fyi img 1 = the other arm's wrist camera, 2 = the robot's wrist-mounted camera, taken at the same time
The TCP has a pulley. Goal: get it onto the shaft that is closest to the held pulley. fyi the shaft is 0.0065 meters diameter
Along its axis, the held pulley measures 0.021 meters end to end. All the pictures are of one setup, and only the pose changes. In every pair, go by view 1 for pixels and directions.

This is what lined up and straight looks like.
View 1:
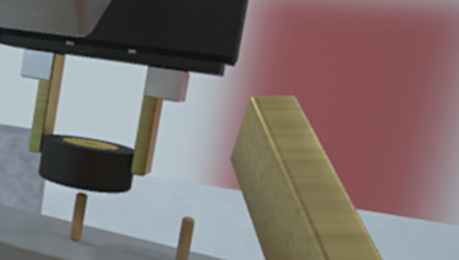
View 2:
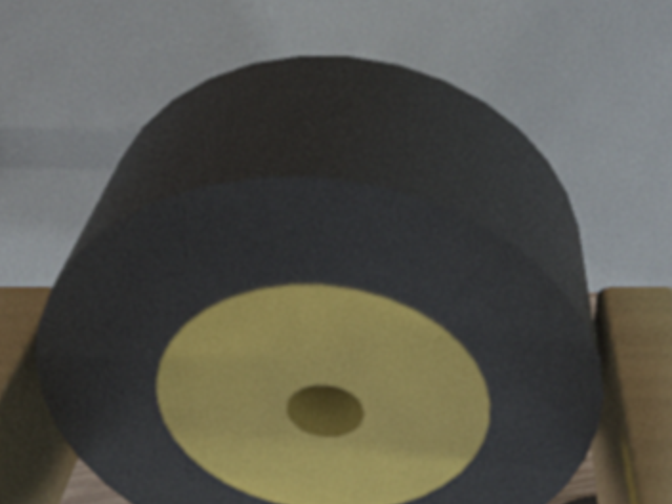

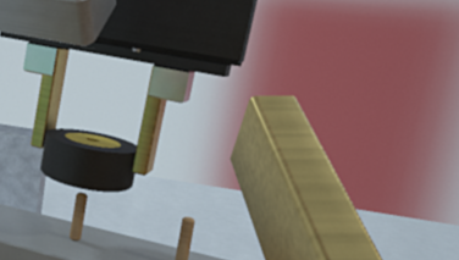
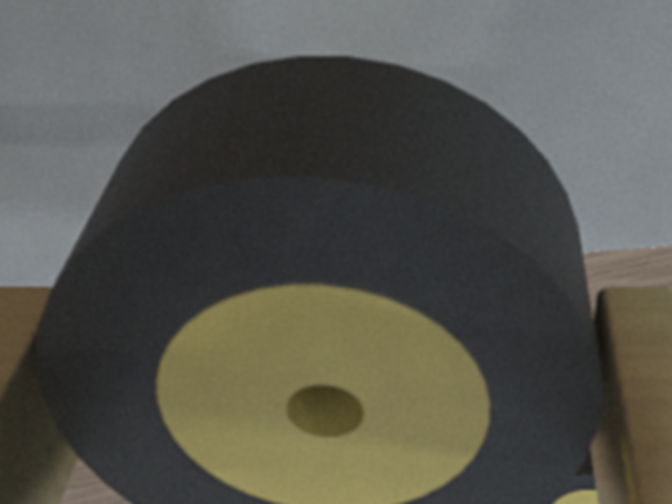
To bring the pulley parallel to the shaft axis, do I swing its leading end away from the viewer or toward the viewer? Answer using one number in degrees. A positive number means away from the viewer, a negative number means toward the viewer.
-4
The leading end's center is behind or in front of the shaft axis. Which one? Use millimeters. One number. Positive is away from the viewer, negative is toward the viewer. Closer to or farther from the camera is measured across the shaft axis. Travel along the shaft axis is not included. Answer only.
1.1
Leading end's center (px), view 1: (86, 176)

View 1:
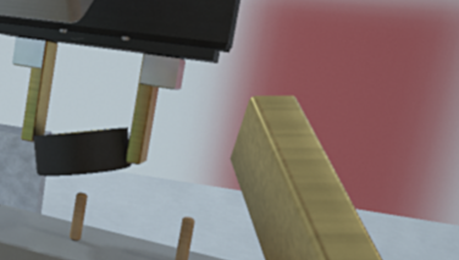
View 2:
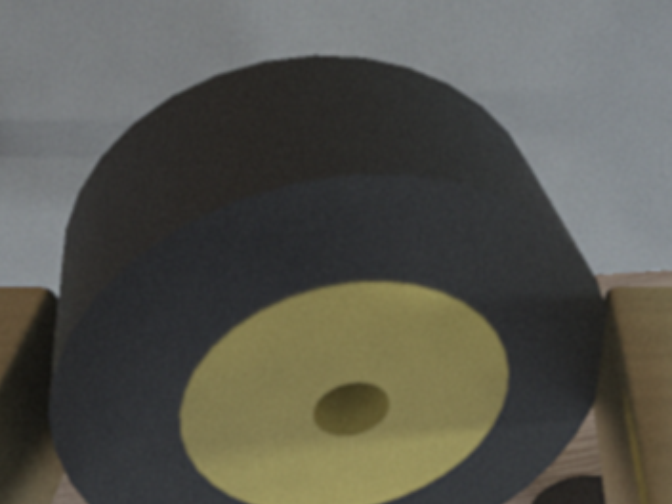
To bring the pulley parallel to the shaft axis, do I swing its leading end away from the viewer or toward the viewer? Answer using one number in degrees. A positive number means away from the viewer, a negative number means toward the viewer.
5
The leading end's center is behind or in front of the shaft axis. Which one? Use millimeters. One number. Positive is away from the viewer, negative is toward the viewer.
-2.6
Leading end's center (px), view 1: (84, 170)

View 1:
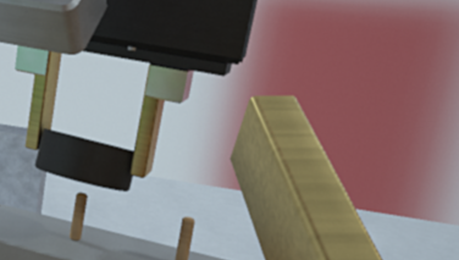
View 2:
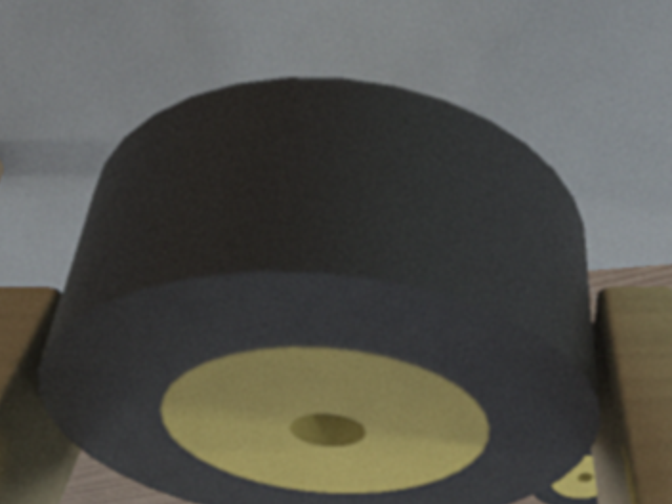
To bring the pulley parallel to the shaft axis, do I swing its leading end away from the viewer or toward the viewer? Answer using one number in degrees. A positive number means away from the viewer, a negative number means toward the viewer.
7
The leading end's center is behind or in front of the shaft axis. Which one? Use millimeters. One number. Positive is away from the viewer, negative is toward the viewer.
-10.5
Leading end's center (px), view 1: (81, 178)
